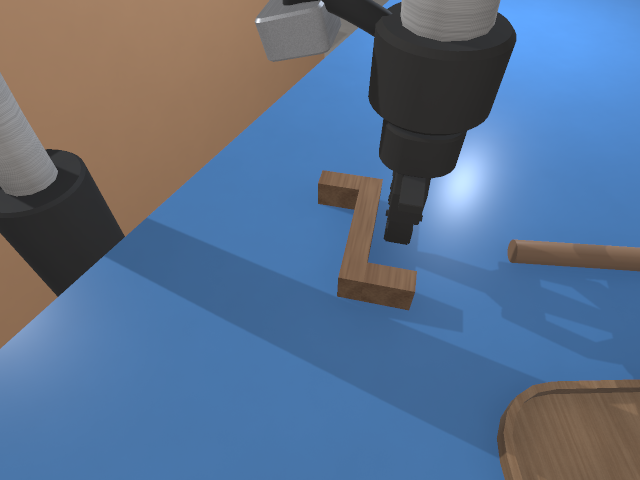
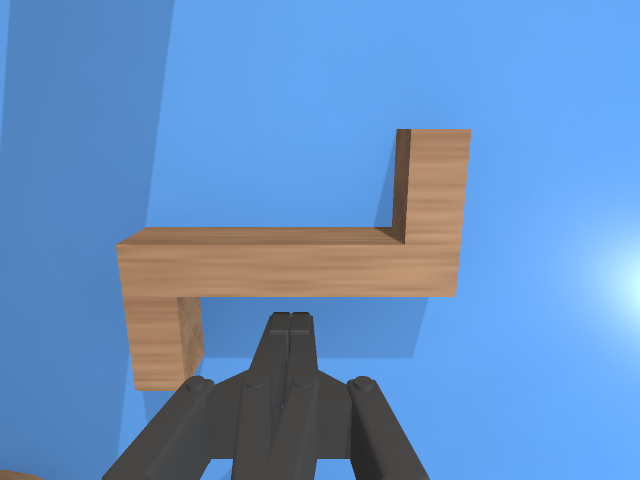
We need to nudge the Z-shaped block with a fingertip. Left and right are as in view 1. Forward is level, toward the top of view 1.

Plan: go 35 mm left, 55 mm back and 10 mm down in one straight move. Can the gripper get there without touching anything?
No
